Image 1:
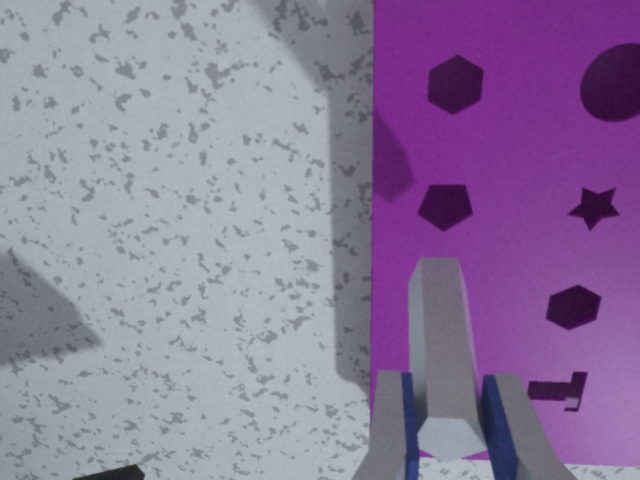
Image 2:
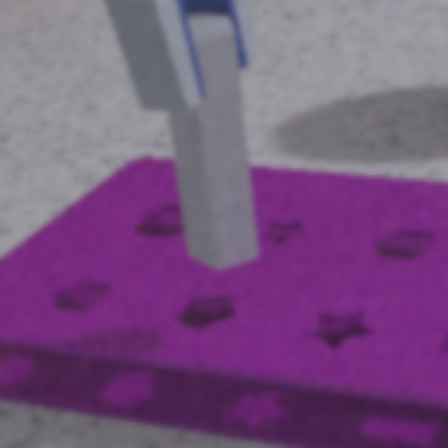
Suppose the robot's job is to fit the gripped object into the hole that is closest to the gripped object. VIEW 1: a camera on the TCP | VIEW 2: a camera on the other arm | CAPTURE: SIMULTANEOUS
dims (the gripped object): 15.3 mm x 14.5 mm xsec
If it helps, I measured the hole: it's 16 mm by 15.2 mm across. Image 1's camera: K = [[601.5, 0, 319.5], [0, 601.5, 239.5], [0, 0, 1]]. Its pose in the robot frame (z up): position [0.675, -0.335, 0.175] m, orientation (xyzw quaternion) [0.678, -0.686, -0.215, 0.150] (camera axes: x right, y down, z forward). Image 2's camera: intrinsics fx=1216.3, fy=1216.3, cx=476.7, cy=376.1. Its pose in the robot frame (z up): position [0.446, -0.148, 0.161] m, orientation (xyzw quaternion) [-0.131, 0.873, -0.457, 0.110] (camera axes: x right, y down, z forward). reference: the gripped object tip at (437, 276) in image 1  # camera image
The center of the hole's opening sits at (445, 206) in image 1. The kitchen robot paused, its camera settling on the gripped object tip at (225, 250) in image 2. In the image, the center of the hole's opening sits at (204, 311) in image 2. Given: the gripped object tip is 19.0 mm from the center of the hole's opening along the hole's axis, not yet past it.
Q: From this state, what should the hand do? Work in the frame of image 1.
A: Tilt the gripped object's back end 3° right and 6° to the near side, pivoting on its tip. Shift the gripped object 5.5 mm right and 10.6 mm to the near side. Then guide it straight in.

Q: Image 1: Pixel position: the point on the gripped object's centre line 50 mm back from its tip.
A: (449, 436)

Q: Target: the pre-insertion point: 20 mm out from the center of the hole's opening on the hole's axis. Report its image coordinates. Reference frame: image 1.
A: (453, 241)

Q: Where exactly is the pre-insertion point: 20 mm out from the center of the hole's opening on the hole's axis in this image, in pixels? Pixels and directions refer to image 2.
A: (186, 235)

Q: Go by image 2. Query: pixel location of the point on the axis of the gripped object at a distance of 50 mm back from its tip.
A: (198, 31)

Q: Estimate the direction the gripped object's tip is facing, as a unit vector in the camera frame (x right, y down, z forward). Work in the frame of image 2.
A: [-0.02, 0.79, 0.61]

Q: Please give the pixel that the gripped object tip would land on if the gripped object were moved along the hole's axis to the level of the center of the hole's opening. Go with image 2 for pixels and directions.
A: (241, 323)

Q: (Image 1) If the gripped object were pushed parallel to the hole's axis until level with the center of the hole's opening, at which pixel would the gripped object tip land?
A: (432, 241)

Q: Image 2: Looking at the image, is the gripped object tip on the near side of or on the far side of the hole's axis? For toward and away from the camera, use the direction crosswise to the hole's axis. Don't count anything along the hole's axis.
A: near side
